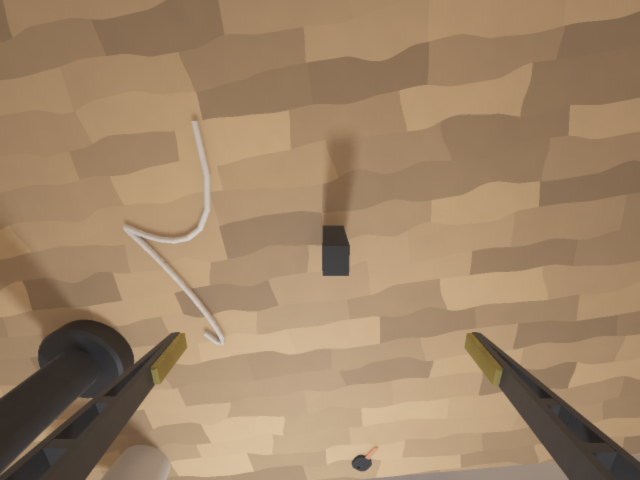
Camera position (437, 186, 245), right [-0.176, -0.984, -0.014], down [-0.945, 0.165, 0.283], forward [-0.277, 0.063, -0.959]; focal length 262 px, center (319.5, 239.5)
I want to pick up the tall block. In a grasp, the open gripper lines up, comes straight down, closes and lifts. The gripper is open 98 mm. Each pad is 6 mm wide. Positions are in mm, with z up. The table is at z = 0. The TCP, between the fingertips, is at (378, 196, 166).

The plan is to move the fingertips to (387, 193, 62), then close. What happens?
The fingers miss it, and close on air.
